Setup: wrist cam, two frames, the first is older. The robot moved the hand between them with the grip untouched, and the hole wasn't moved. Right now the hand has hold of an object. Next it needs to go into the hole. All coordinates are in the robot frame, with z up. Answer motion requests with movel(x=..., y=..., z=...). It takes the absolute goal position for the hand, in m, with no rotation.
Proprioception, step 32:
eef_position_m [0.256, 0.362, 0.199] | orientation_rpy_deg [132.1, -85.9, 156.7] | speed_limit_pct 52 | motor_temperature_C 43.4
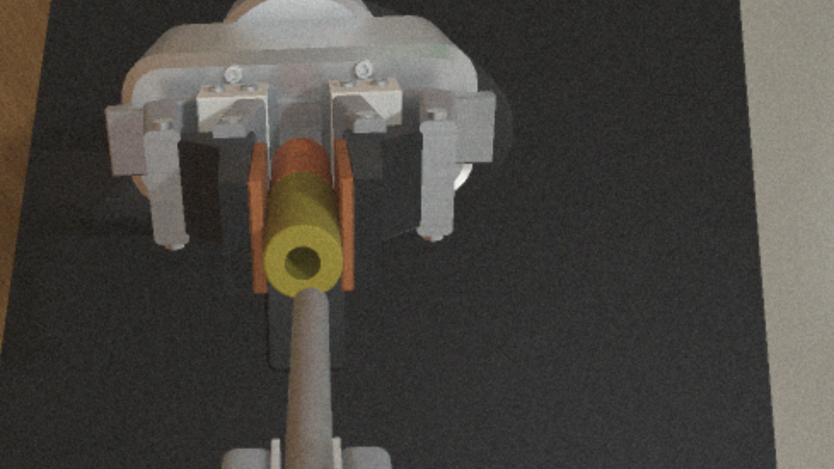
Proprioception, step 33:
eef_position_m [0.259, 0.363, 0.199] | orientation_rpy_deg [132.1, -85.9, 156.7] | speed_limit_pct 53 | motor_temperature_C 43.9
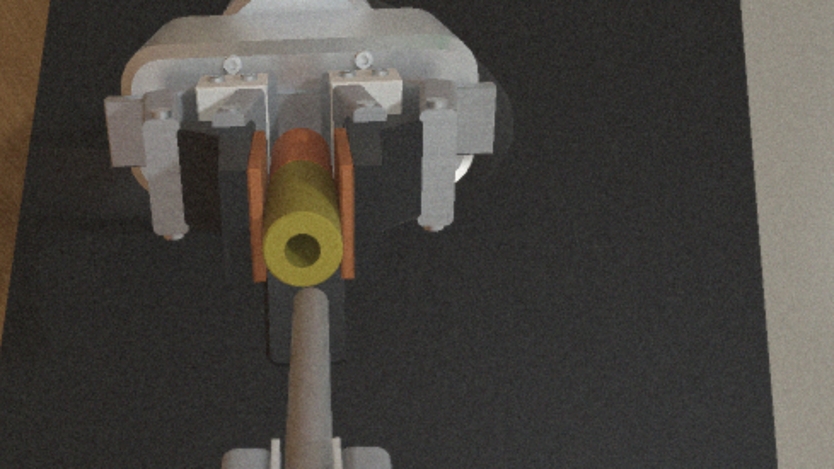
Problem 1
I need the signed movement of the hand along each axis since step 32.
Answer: [0.003, 0.001, 0.000]
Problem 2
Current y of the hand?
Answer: 0.363
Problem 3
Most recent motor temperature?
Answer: 43.9 C
